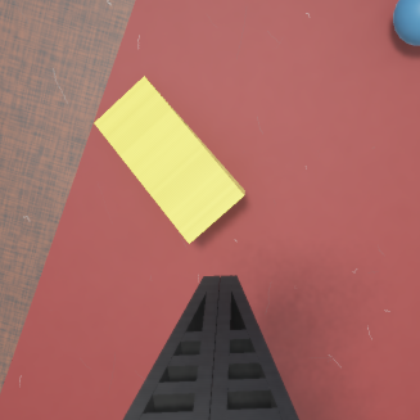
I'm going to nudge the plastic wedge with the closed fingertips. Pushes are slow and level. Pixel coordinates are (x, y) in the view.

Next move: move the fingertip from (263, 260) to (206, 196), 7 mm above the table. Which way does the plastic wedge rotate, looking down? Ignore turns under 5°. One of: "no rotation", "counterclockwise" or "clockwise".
no rotation
